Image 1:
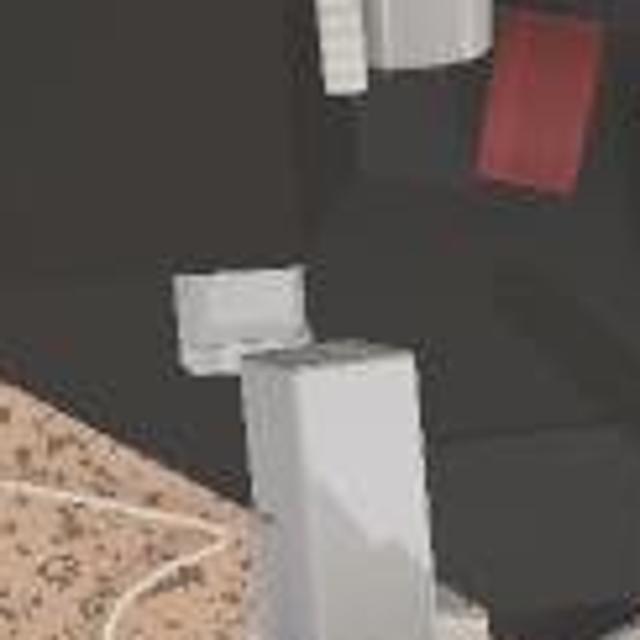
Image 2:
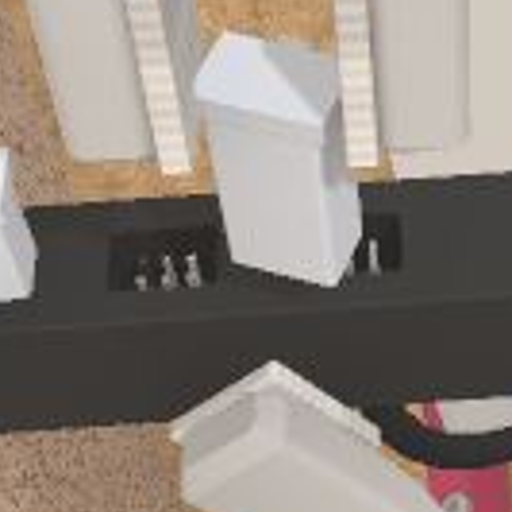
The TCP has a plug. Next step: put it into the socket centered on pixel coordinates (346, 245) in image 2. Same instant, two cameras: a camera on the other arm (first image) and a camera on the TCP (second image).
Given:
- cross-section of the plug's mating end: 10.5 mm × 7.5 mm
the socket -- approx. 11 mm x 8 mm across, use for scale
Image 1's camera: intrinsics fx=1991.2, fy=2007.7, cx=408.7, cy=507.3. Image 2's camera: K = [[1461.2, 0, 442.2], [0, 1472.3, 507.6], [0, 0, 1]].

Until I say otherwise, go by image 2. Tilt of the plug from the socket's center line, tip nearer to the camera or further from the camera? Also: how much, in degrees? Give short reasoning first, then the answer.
If it were straight, the plug would be seen about 44° from end-on
It's seen about 43° from end-on
Its rear end leans 44 - 43 = 1° nearer to the camera, so its tip points further from the camera
Final answer: Further, 1°
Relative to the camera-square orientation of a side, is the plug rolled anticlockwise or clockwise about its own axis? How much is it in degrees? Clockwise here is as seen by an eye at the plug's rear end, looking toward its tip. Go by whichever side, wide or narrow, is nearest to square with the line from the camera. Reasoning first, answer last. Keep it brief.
Across its tip, its midline runs from [245, 234] to [350, 260]
Square to the camera, that would run from [241, 255] to [353, 239]
So it's rolled about 29° clockwise
Final answer: Clockwise, 29°
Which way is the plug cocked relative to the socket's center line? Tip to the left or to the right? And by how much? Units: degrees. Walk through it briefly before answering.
Tip at [297, 247]
10 mm back along its center line: [285, 167]
If it were straight, that would be at [283, 166]
The difference has a component of 2.0 px to the right
At about 11.53 px/mm, that's 2.0 / 11.53 = 0.2 mm
Its rear end leans asin(0.2 / 10) = 1° that way, so its tip points to the left
Final answer: Left, 1°
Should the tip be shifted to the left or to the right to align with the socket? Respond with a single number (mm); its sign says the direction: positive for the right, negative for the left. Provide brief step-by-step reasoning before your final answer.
Tip at [297, 247], socket at [346, 245]
Gap along the axis ≈ 7.5 mm
Pushed straight in, it lands at [307, 301]
Its miss has a component of 47.2 px to the left
Scale that way ≈ 10.19 px/mm
Offset = 47.2 / 10.19 = 4.6 mm
Final answer: 4.6
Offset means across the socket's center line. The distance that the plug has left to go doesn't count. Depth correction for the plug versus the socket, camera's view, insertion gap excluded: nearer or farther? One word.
farther
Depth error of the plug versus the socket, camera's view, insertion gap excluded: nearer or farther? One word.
nearer
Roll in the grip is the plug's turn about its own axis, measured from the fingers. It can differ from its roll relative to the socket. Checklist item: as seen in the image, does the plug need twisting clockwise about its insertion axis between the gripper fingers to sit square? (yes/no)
No
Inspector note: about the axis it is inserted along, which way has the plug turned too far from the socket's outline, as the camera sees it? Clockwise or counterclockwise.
clockwise
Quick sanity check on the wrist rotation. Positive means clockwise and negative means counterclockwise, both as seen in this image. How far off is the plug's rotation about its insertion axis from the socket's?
22°
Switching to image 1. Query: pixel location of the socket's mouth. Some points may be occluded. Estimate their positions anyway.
[183, 234]
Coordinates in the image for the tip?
[323, 352]
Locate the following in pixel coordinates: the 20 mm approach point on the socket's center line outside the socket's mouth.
[215, 588]
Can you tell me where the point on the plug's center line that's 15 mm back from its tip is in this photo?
[348, 605]
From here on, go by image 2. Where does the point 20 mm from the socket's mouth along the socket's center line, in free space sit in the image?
[324, 85]
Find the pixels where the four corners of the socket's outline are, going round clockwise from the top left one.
[291, 219], [399, 211], [403, 271], [291, 279]
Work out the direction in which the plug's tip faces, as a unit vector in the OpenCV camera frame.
[0.02, 0.53, 0.84]
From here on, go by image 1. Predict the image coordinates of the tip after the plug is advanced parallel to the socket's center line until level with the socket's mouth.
[313, 221]
